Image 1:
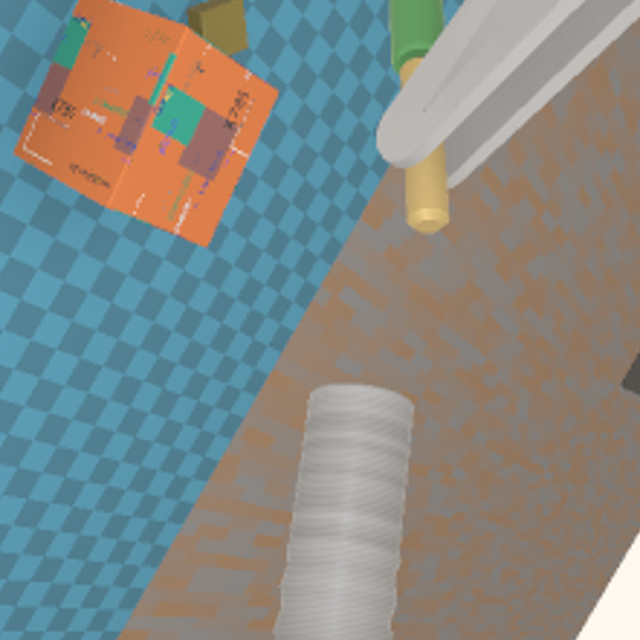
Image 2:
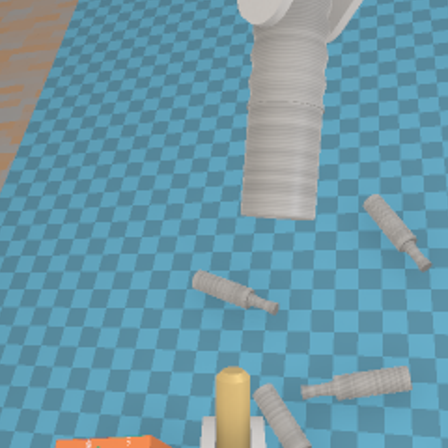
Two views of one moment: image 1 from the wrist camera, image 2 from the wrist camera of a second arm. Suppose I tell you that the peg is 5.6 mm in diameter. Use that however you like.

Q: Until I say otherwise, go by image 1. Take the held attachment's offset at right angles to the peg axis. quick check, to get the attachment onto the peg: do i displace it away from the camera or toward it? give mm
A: away from the camera, 2 mm
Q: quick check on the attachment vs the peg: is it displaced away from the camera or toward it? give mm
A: toward the camera, 2 mm
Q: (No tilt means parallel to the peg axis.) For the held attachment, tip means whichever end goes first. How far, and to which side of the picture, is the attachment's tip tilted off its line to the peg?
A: 7.9° to the right
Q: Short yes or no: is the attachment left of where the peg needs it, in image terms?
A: Yes
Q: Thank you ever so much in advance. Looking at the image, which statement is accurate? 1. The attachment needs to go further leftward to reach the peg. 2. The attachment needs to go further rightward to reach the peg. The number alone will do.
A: 2
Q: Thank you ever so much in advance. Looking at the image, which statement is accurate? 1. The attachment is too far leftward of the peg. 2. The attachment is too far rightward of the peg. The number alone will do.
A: 1
